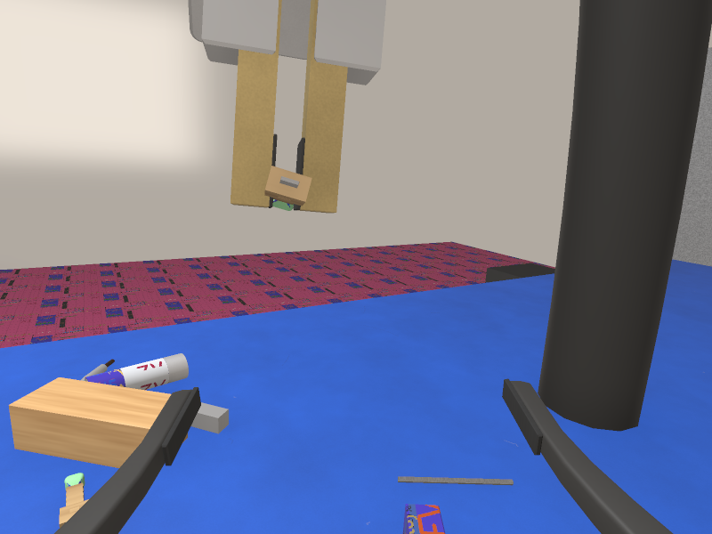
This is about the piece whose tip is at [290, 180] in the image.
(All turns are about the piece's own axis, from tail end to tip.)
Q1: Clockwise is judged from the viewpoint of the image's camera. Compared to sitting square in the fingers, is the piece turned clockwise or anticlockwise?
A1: clockwise

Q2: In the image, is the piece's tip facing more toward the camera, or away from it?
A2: toward

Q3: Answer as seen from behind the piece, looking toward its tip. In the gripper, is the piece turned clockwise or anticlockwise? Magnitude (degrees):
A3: 11 degrees anticlockwise

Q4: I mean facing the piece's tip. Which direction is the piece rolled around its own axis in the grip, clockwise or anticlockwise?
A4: clockwise

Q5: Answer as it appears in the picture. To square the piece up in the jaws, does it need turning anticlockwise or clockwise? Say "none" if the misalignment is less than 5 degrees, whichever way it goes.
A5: anticlockwise
